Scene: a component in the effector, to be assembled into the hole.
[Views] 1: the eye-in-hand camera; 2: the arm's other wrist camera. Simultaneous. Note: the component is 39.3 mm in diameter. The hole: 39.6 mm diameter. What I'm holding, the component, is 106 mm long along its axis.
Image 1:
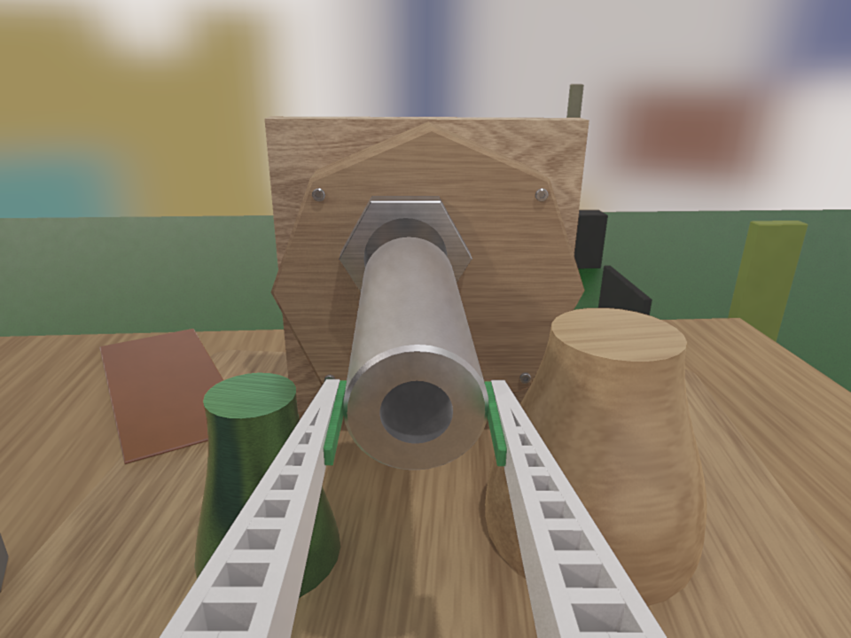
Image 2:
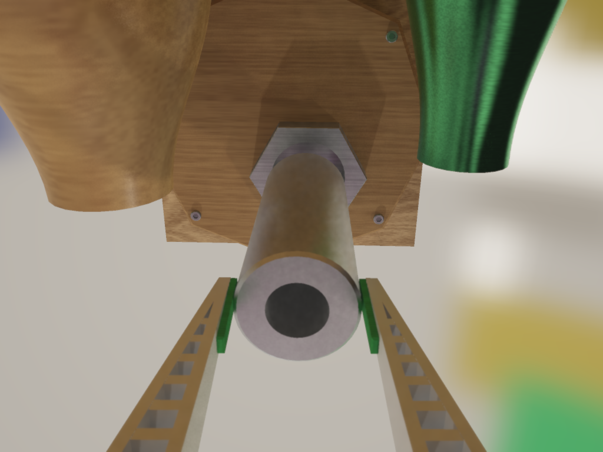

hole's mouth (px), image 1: (405, 259)
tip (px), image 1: (408, 281)
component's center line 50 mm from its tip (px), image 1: (411, 328)
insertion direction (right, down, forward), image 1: [-0.04, -0.40, 0.92]
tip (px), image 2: (305, 192)
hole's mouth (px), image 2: (308, 178)
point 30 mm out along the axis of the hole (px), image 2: (306, 197)
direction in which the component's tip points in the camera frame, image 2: [0.03, -0.40, 0.92]
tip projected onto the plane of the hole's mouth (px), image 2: (306, 175)
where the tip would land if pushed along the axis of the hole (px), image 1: (407, 262)

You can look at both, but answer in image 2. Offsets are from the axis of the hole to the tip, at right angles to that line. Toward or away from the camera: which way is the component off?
Toward the camera

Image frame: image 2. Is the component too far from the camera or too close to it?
Too close to the camera, by 1.6 mm.
